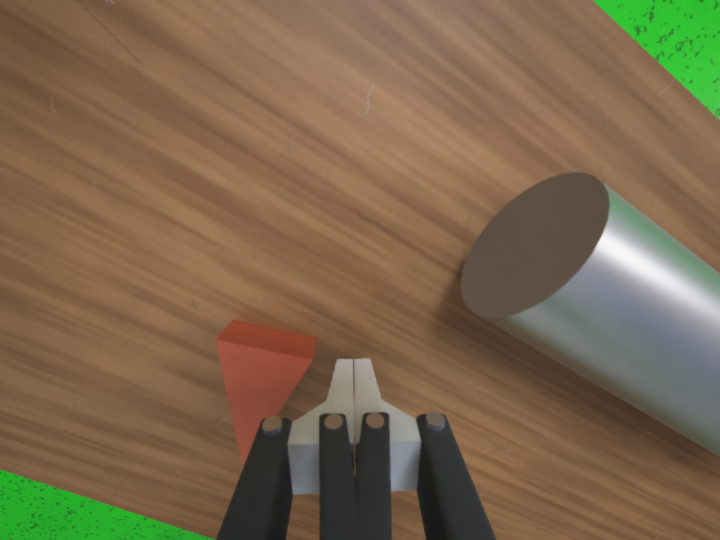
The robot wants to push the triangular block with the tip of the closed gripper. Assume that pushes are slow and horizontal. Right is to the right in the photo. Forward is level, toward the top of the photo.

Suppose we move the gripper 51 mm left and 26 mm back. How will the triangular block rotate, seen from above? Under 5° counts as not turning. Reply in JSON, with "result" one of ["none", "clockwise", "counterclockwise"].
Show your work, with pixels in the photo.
The push goes from (353, 379) to (221, 438).
In the photo, it goes mostly left.
The center of mass is at (262, 379).
The push's line passes below the center of mass.
Pushing left, below the center of mass, turns it clockwise.
Answer: {"result": "clockwise"}

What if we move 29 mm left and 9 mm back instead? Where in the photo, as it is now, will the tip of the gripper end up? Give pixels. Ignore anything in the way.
(274, 401)

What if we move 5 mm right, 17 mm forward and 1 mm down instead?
(367, 336)
